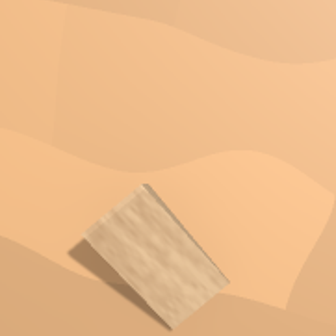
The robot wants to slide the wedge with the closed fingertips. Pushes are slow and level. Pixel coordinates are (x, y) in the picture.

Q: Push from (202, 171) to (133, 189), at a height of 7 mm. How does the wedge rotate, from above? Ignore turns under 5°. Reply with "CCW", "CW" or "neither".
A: CCW
